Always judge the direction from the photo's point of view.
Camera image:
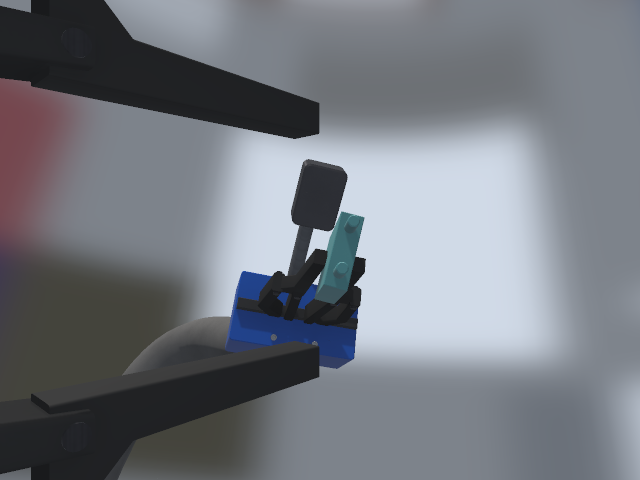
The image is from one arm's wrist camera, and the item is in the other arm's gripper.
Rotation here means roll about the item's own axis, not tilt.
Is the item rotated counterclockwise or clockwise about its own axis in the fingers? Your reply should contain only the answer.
clockwise
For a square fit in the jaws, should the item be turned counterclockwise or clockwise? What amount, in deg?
5.2° counterclockwise
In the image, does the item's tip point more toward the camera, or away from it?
toward
